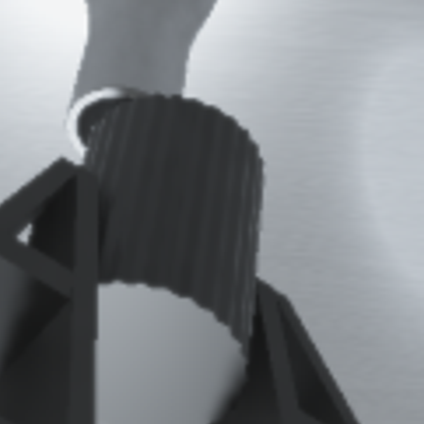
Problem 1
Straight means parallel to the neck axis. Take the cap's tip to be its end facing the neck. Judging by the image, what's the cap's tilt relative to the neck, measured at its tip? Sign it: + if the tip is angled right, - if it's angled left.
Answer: 2°
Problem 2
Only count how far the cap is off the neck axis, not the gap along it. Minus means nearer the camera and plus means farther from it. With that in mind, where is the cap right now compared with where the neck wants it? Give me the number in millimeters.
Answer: -3.2 mm
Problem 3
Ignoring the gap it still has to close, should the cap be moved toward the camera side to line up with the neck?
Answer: No
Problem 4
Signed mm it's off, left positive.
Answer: -5.6 mm
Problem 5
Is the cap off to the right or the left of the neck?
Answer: It's off to the right.
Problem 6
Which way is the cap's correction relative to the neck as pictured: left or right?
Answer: Left
